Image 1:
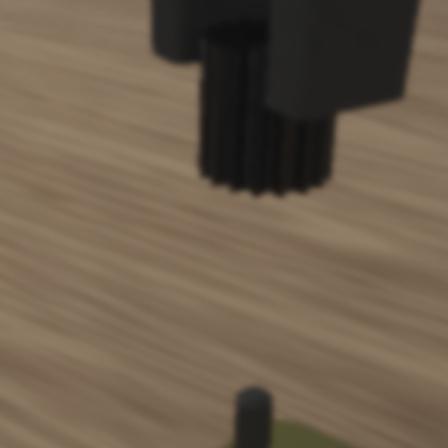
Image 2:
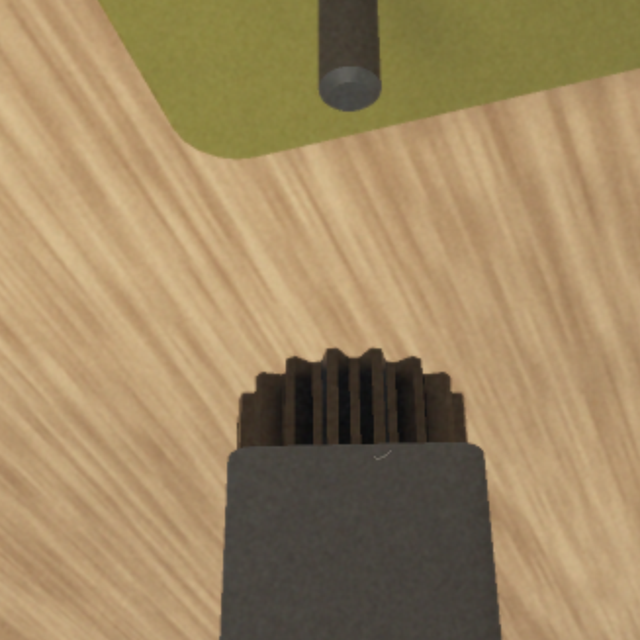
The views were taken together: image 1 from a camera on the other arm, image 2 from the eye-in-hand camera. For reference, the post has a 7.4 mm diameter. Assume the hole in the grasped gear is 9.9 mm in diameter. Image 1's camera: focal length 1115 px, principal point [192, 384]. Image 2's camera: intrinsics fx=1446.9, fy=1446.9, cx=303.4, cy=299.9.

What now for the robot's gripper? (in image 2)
It's lined up and straight, so slide it straight on.
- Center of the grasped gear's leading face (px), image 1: [264, 172]
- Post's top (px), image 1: [255, 392]
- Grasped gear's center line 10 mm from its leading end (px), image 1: [268, 113]
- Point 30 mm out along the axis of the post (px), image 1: [263, 246]
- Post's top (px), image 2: [350, 97]
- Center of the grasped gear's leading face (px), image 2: [351, 412]
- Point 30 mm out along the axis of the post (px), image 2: [355, 301]
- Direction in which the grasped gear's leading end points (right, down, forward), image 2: [0.00, -0.80, 0.61]
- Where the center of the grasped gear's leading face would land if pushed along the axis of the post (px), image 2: [343, 97]
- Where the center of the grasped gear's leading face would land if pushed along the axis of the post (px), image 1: [251, 393]
